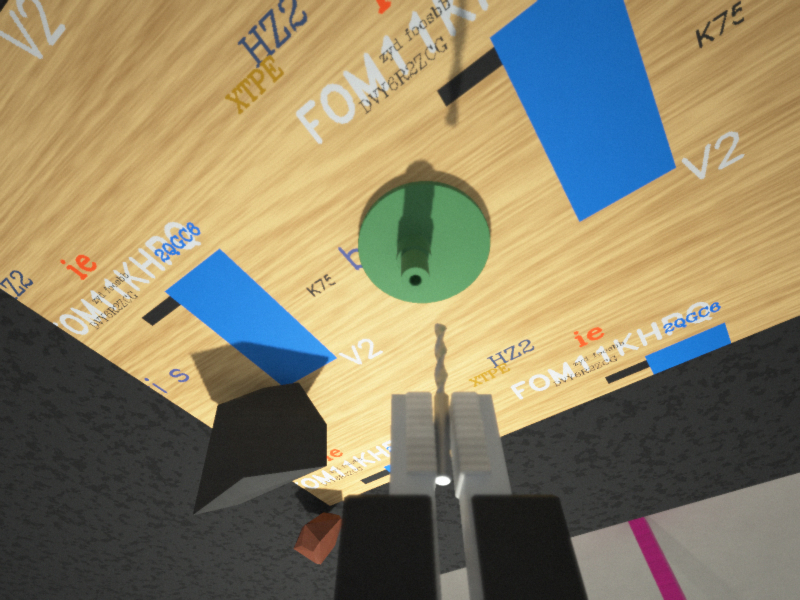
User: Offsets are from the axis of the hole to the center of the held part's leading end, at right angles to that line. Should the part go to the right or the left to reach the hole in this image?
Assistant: The left
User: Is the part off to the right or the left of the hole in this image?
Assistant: The right
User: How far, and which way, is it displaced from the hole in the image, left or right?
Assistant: 8.8 mm right
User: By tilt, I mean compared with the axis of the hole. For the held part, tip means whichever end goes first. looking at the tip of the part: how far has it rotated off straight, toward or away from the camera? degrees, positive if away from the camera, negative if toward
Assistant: -2°
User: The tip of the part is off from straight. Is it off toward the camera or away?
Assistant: toward
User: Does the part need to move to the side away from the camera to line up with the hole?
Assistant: No
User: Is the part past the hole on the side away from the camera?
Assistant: Yes
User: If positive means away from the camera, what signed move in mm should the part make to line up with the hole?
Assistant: -7.2 mm
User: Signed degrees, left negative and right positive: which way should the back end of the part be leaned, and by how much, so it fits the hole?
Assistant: +4°
